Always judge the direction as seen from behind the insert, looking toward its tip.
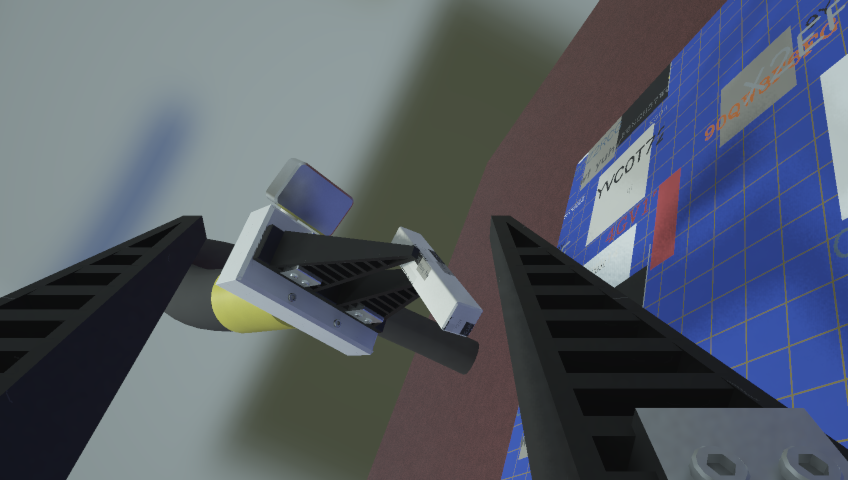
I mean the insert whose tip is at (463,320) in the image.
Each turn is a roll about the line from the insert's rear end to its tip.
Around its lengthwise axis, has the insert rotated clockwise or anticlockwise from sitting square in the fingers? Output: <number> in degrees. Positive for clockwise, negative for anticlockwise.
15
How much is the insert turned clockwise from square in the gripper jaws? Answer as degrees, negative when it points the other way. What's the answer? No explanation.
15
